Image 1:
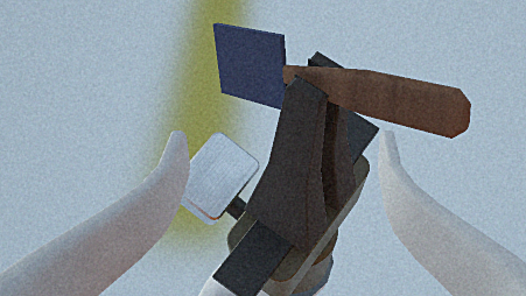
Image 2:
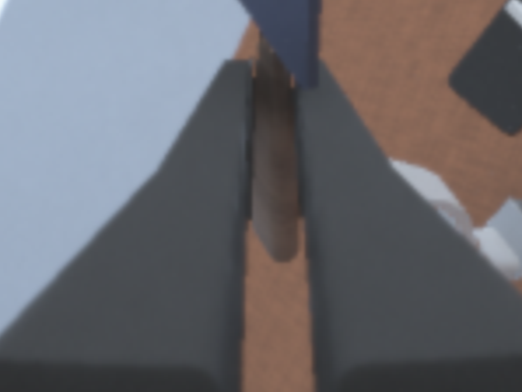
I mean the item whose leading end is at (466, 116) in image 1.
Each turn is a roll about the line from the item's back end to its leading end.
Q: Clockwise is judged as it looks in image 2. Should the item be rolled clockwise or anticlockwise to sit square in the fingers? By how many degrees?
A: 27° clockwise
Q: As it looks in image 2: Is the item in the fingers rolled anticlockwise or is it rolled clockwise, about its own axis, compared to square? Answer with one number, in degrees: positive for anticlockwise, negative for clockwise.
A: 27
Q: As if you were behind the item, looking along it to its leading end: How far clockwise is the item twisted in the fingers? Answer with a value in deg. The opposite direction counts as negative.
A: -27
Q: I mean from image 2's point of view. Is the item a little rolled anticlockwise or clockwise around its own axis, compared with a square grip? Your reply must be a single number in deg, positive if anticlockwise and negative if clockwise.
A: 27
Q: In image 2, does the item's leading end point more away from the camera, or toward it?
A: Away
